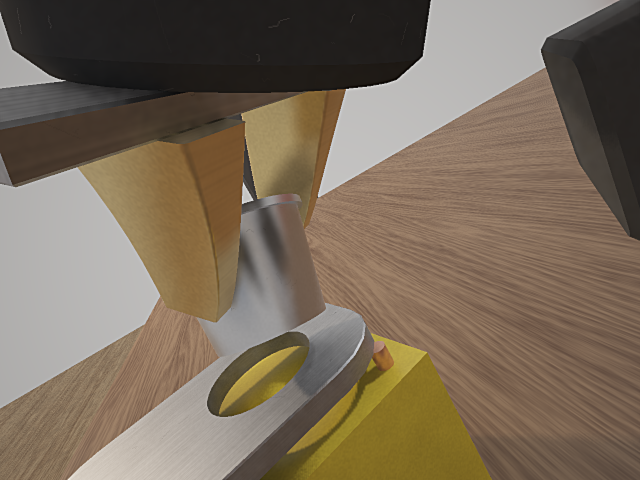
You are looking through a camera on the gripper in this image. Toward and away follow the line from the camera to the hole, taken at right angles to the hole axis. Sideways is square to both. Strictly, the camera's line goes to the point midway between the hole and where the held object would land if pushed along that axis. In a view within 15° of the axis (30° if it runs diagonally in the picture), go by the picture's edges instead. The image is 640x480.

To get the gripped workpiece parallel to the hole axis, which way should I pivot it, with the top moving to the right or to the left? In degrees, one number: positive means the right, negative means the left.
-11
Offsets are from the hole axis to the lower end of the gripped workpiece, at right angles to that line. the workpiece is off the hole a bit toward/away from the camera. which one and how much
toward, 9 mm
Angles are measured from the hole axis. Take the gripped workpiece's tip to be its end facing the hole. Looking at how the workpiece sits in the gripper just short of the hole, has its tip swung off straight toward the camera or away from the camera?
Its tip has swung 16° toward the camera.
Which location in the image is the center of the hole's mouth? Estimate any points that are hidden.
(258, 369)
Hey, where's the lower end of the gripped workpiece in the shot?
(273, 330)
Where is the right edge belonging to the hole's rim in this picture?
(305, 335)
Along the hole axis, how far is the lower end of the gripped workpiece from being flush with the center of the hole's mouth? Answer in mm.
11 mm
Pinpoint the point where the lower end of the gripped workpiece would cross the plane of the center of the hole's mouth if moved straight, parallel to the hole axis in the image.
(293, 362)
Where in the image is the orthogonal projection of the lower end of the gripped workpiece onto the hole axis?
(238, 339)
